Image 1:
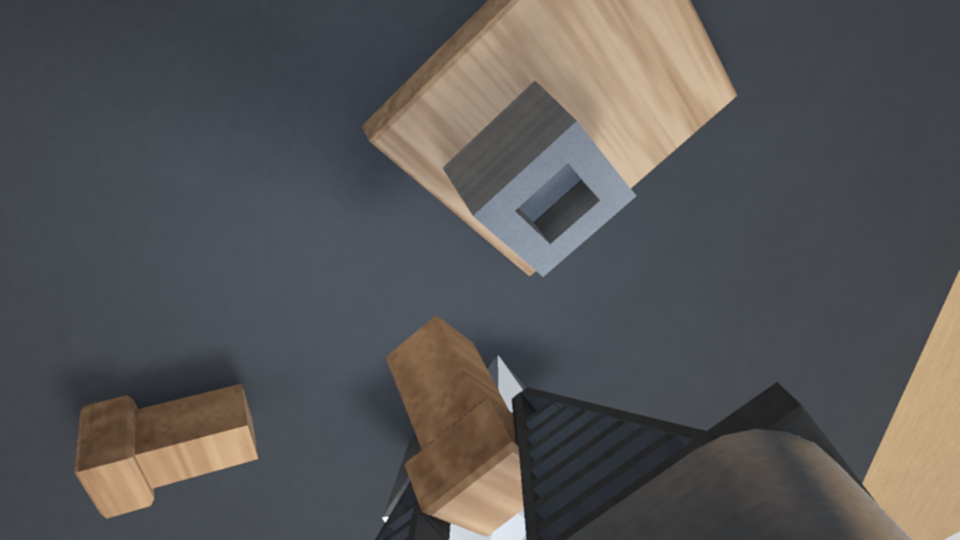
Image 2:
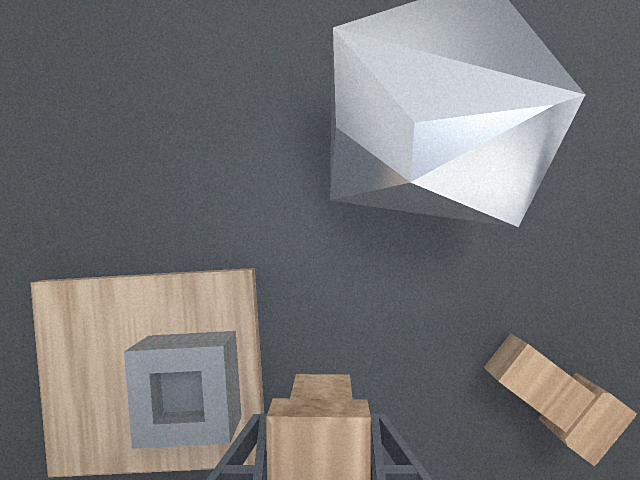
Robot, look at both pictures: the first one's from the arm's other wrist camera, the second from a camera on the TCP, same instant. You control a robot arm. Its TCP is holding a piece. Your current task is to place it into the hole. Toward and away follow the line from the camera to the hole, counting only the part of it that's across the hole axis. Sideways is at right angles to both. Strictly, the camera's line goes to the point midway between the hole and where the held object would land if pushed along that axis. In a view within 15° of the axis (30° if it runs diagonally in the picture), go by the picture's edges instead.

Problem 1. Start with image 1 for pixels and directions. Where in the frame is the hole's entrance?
(558, 205)

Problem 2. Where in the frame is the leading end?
(430, 349)

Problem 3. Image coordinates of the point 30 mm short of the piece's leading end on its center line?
(485, 467)

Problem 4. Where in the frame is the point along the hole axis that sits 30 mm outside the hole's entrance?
(635, 299)

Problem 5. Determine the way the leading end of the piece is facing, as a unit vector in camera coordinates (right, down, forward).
[-0.37, -0.60, 0.71]

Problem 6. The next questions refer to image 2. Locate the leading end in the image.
(322, 400)

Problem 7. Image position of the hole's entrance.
(177, 397)

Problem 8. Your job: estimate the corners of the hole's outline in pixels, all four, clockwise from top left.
(149, 373), (201, 370), (204, 421), (153, 424)

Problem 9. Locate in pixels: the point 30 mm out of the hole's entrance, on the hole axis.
(135, 448)

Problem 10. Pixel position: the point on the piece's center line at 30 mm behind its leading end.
(319, 455)

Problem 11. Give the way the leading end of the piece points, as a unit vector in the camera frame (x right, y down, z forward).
[0.03, -0.05, 1.00]

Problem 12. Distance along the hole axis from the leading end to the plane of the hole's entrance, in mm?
7.1 mm

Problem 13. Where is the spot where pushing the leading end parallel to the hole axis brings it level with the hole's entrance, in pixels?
(323, 391)

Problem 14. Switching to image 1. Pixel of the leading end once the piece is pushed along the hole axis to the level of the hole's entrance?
(420, 326)

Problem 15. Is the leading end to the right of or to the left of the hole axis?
Left

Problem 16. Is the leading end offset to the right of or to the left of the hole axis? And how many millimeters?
Left, 37.9 mm

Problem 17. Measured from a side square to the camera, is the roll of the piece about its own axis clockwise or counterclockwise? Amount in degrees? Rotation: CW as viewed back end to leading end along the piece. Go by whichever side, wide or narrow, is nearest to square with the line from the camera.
Counterclockwise, 21 deg

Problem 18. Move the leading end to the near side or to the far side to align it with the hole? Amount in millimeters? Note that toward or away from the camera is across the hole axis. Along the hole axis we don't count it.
Near side, 9.6 mm

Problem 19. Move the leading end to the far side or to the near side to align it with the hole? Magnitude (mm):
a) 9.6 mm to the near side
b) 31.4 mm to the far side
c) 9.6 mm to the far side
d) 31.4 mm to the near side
a

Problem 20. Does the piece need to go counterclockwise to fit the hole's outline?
Yes
